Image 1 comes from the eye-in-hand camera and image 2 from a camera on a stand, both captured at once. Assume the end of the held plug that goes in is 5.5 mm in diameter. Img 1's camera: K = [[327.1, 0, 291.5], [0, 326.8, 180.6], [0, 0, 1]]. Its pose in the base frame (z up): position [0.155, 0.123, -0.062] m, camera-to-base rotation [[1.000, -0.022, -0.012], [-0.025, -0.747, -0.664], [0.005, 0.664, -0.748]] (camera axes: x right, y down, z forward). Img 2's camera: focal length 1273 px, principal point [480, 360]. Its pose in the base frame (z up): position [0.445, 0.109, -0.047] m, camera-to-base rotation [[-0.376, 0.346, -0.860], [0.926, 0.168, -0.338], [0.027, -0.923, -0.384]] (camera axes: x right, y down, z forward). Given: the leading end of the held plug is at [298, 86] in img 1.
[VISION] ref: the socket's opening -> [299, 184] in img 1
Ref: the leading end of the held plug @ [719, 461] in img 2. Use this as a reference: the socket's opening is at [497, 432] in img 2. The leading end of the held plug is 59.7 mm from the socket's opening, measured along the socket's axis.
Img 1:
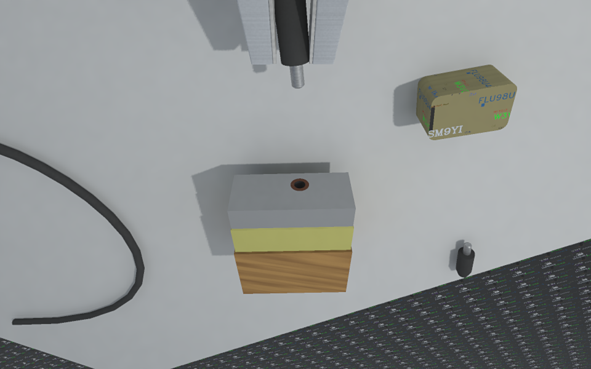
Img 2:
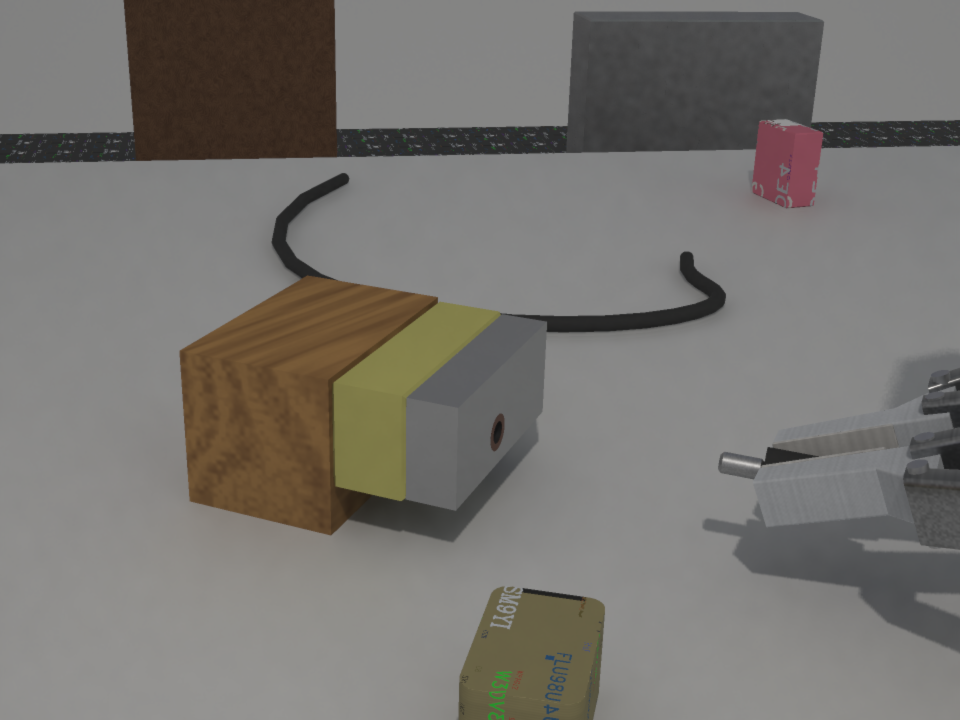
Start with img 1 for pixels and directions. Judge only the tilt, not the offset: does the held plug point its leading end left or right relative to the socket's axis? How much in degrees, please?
right, 5°
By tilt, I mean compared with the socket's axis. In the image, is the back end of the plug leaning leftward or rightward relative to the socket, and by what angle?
Leftward, 5°
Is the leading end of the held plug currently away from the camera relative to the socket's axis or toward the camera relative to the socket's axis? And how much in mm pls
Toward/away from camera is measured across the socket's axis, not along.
toward, 4.1 mm
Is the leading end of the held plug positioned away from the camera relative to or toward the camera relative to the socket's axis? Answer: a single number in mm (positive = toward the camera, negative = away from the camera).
4.1
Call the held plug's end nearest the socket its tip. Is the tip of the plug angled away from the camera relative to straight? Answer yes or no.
no
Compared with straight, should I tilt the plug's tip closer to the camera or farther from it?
Farther from the camera.
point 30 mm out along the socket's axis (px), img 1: [299, 139]
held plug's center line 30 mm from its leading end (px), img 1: [290, 8]
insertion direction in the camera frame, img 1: [0.02, 0.75, 0.66]
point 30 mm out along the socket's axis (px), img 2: [604, 453]
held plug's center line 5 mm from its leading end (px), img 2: [739, 465]
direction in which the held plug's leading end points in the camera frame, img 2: [-0.95, -0.17, 0.25]
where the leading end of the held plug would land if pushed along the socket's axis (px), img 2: [498, 418]
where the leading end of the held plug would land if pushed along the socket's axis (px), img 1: [299, 189]
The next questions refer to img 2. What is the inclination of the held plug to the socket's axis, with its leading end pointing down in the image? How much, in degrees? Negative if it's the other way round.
0
